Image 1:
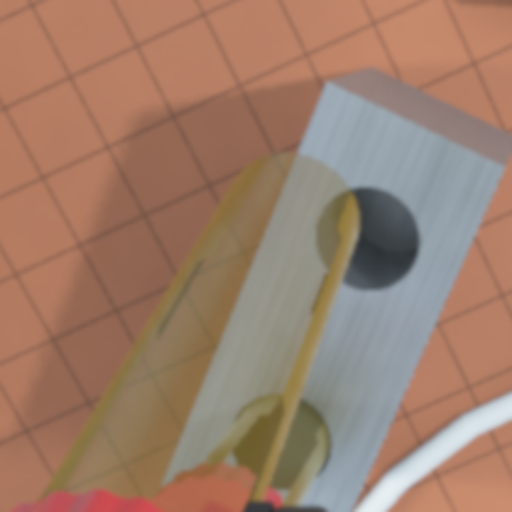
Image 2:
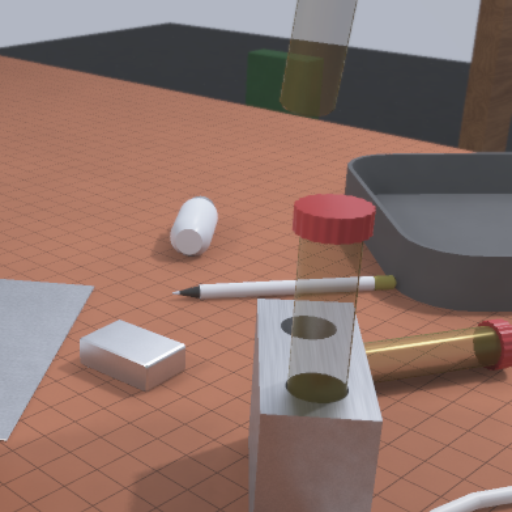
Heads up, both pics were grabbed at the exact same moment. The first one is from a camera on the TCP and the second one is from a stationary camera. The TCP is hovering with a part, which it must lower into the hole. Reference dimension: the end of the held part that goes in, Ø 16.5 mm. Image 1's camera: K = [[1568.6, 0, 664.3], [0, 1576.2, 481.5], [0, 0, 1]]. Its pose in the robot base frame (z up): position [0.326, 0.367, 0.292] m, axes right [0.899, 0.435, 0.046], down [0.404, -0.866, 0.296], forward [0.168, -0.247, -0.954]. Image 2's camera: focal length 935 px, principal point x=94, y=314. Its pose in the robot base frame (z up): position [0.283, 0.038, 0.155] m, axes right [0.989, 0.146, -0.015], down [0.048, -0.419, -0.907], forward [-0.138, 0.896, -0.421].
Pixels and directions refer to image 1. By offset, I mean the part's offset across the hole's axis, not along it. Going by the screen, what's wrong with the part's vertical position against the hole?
It's high
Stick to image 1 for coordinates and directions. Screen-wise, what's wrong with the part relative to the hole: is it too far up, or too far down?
It's too far up on the screen.
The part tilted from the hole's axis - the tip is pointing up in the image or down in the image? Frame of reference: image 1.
Up
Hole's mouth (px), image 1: x=367, y=239
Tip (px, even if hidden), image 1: x=294, y=214
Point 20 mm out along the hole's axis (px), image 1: x=350, y=258
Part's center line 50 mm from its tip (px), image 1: x=213, y=383
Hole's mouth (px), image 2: x=308, y=327
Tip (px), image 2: x=306, y=106
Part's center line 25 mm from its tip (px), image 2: x=322, y=24
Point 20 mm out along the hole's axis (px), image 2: x=313, y=269
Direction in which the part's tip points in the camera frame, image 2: [-0.05, 0.81, 0.58]
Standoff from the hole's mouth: 67.8 mm
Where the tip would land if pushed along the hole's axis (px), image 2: x=290, y=310
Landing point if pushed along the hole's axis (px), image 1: x=367, y=159
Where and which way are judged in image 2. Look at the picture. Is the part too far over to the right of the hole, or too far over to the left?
left
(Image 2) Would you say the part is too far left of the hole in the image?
Yes
